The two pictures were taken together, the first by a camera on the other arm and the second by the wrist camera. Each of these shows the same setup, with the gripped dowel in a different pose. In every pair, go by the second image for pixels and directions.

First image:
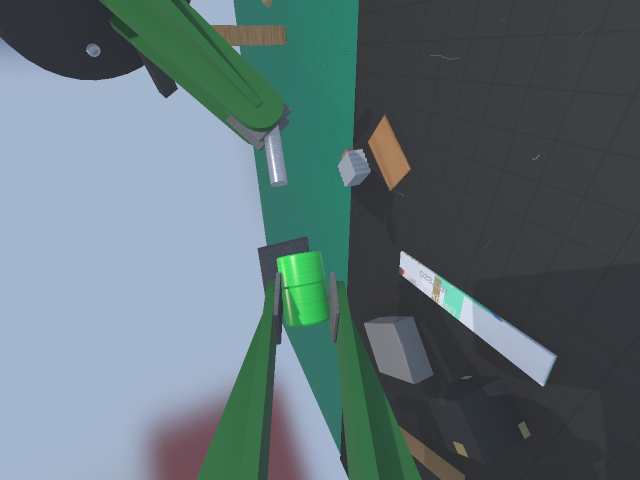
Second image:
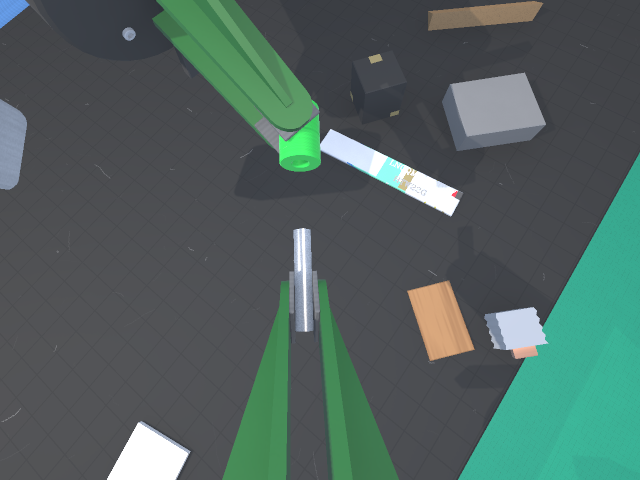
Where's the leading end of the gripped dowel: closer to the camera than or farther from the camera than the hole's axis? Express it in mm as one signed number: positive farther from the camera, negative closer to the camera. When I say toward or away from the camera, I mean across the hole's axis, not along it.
-3
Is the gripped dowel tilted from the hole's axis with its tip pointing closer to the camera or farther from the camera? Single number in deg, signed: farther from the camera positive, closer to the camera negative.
0
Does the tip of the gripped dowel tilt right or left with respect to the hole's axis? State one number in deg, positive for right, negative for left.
0
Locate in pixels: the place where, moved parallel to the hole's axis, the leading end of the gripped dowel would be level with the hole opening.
[300, 160]
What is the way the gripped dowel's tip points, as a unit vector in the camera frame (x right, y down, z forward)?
[-0.03, -0.99, 0.17]

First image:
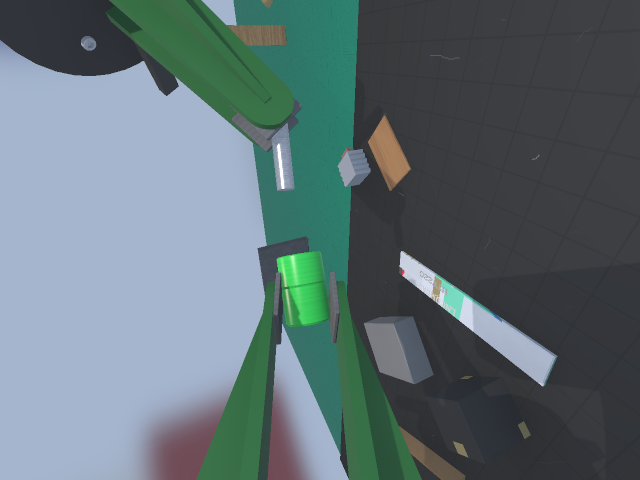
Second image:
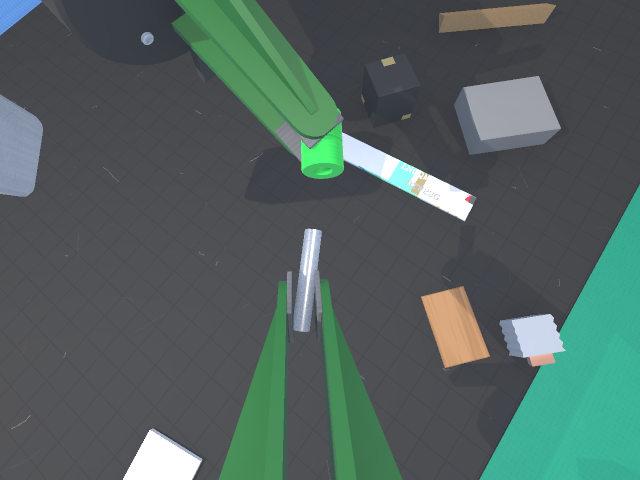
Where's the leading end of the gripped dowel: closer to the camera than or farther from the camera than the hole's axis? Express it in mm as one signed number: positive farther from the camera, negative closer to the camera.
-2
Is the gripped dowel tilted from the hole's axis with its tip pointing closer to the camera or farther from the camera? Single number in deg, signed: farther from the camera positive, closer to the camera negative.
-1
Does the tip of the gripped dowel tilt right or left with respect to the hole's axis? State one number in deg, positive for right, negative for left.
9
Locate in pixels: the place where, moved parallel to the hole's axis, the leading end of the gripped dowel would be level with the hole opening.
[311, 169]
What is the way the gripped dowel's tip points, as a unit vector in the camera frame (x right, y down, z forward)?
[0.12, -0.98, 0.15]
